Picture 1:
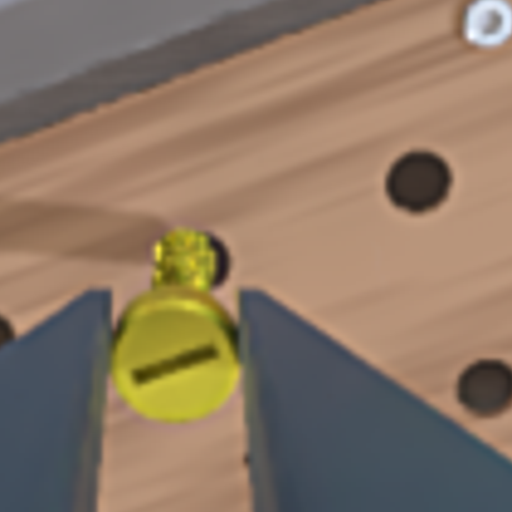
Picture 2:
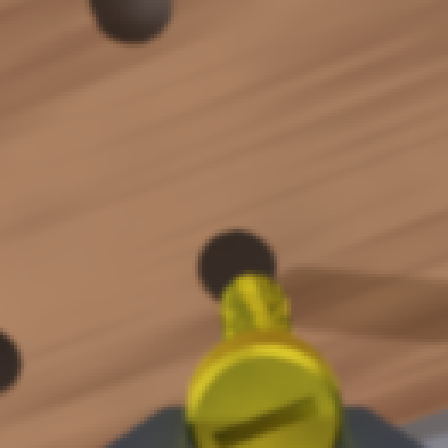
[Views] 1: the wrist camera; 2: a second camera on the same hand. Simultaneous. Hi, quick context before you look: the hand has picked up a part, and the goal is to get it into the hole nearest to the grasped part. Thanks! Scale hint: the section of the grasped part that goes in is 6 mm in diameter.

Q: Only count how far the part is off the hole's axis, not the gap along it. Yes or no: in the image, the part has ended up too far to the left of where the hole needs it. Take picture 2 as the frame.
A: No

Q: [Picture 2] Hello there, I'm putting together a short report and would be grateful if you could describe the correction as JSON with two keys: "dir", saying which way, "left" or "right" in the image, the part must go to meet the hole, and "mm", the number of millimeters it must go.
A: {"dir": "left", "mm": 1.6}

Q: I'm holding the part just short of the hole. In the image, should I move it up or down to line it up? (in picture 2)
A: up

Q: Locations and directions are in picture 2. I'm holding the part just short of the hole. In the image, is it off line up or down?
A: down

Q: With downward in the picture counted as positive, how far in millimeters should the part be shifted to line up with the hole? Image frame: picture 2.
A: -2.3 mm

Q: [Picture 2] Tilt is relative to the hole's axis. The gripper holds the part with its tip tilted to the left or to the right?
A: The tip is tilted to the left.

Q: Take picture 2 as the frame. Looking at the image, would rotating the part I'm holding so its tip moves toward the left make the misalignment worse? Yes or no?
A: Yes
